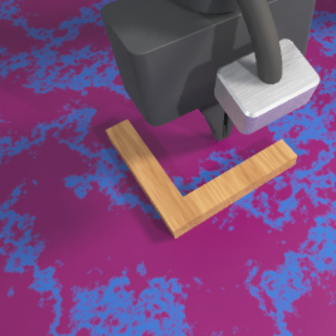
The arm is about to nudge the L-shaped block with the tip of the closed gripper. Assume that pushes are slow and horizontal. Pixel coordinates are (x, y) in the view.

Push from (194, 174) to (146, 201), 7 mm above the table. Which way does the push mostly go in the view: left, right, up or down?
left

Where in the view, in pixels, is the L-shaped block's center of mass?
(192, 177)

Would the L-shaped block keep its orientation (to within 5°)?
Yes.
